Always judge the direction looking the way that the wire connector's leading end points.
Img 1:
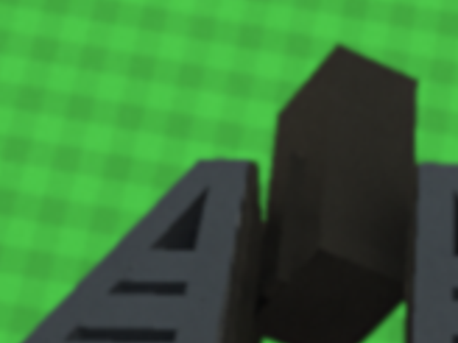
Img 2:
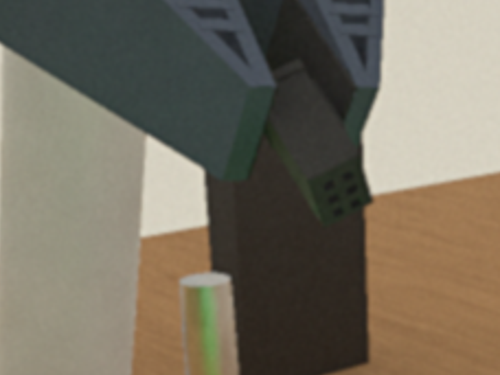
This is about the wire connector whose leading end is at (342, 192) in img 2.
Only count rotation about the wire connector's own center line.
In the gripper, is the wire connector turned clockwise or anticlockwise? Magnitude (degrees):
32 deg clockwise

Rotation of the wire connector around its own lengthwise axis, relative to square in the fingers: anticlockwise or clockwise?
clockwise
